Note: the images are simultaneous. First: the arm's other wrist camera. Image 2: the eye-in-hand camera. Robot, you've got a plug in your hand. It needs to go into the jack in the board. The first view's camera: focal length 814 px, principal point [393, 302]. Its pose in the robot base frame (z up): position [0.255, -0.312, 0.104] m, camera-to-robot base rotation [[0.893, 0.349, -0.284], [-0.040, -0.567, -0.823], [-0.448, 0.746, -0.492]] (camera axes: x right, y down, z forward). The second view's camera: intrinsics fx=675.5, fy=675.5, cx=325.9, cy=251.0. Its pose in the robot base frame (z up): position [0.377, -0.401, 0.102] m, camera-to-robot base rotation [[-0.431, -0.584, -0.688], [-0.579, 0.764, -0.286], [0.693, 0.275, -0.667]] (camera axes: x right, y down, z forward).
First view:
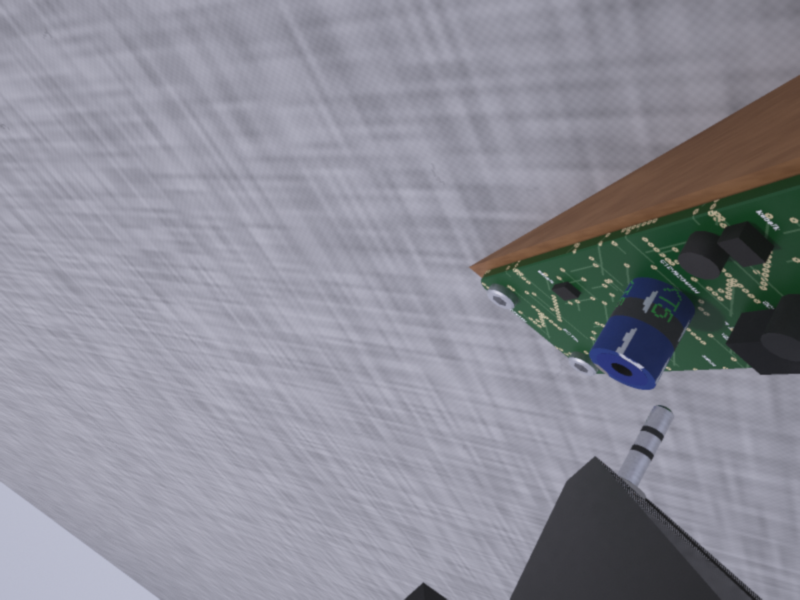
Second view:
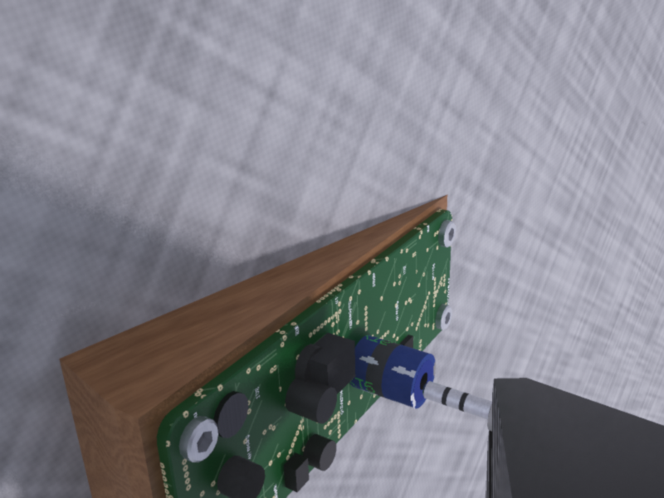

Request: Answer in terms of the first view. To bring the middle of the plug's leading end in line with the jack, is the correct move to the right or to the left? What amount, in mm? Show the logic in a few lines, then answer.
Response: Leading end at [665, 409], jack at [621, 369]
Gap along the axis ≈ 4.4 mm
Pushed straight in, it lands at [677, 386]
Its miss has a component of 56.9 px to the right
Scale that way ≈ 6.43 px/mm
Offset = 56.9 / 6.43 = 8.8 mm
=> Left, 8.8 mm
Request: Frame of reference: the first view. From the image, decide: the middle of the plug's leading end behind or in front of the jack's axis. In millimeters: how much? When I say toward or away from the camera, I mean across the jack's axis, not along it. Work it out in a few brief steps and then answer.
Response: The first view: leading end at [665, 409], jack at [621, 369]
The second view: leading end at [425, 389], jack at [423, 381]
Let g be the gap along the axis, d the offset away from the first view's camera, and s the offset to the right in the first view
s ≈ 8.9 mm
In the first view it looks 2.3 mm out along the axis: 0.93 g + 0.36 d - 0.01 s = 2.3
In the second view it looks 1.3 mm across the axis (down is positive): -0.94 d - 0.34 s = 1.3
Solving: g = 4.4 mm, d = -4.6 mm
=> In front, 4.6 mm
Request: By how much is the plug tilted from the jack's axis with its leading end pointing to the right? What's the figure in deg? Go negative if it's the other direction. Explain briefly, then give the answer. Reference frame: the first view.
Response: Leading end at [665, 409]
10 mm back along its center line: [636, 463]
If it were straight, that would be at [636, 463]
The difference has a component of 0.0 px to the right
At about 6.9 px/mm, that's 0.0 / 6.9 = 0.0 mm
Its back end leans asin(0.0 / 10) = 0° that way
=> 0
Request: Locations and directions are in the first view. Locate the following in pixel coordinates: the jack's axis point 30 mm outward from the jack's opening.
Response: [534, 525]
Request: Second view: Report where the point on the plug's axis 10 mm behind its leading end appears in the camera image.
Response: [473, 405]
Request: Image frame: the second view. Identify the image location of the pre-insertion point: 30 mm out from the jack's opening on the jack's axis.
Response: [568, 428]
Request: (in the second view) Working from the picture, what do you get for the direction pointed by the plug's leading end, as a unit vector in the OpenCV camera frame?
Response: [-0.84, -0.20, 0.51]
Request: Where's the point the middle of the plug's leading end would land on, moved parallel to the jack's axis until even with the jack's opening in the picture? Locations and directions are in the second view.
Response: [405, 382]
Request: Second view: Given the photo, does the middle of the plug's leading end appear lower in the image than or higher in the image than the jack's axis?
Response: Lower
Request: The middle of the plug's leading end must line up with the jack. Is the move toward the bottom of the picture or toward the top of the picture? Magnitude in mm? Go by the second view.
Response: Up, 1.4 mm
